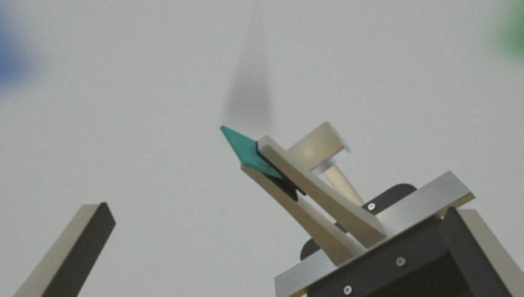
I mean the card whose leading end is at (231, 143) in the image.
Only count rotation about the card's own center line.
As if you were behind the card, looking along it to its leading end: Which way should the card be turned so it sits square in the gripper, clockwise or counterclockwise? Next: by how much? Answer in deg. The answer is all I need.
Counterclockwise, 7.1°
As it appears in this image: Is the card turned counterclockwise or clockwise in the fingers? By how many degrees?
Counterclockwise, 7.1°
